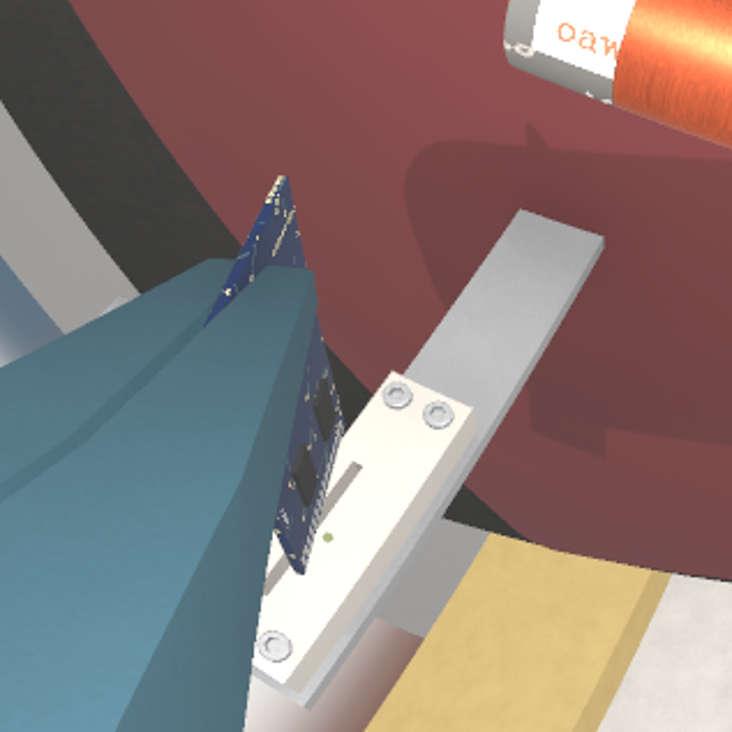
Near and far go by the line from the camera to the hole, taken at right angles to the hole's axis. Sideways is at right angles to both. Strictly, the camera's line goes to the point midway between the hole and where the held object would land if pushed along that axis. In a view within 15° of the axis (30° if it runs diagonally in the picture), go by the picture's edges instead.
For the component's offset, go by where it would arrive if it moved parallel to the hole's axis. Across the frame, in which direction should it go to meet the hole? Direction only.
left
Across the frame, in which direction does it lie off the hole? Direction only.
right
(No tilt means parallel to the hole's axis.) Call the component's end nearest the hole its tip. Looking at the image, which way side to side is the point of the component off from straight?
Left
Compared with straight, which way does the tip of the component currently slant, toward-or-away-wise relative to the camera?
Toward the camera
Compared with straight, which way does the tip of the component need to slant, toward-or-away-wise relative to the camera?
Away from the camera
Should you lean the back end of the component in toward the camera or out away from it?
toward
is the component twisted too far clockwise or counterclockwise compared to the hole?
counterclockwise
